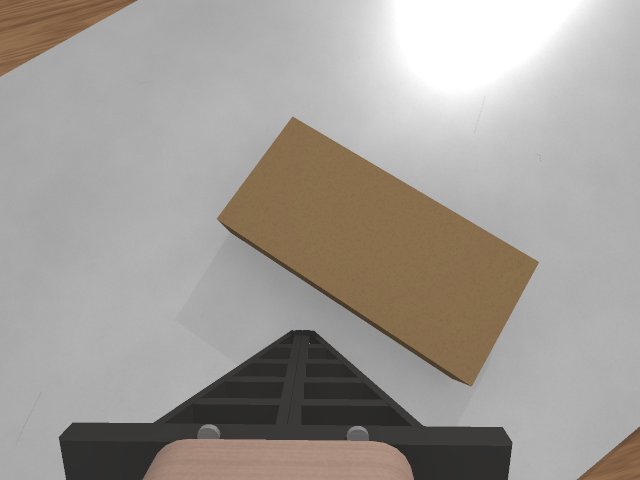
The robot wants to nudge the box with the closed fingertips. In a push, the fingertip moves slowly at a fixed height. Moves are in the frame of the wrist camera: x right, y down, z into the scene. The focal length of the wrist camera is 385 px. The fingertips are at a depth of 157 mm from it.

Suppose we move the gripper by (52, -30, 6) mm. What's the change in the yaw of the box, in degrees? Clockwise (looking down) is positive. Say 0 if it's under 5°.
-33

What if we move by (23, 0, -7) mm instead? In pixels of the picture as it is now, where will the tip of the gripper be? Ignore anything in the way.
(360, 340)

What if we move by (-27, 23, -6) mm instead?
(232, 397)

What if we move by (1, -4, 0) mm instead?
(304, 326)
